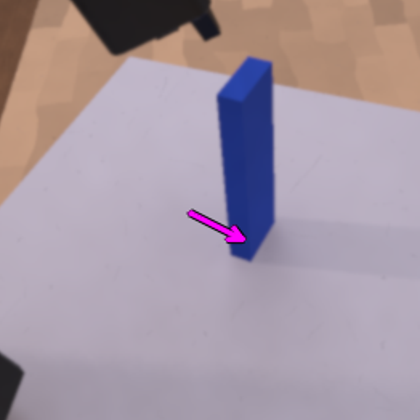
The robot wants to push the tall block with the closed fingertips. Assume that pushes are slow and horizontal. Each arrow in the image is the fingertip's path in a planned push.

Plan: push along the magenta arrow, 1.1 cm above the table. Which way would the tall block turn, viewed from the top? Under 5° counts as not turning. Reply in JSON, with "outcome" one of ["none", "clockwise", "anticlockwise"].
{"outcome": "anticlockwise"}
